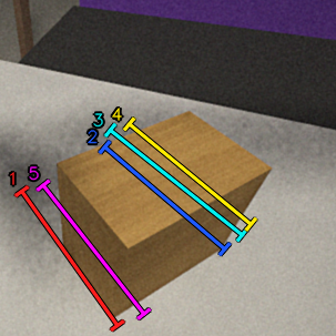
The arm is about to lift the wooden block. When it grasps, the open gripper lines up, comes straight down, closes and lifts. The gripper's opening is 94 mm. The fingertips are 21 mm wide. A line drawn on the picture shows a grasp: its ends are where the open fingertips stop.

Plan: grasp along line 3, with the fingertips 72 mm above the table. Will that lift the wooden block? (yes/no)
yes
